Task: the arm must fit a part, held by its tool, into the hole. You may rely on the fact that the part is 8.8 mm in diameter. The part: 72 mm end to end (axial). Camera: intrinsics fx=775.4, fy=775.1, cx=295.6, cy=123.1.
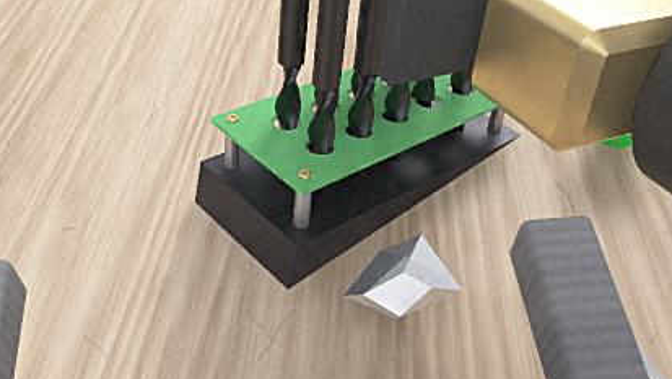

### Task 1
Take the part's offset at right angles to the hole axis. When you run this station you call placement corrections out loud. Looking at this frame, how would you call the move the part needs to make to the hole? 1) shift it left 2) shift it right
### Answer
2
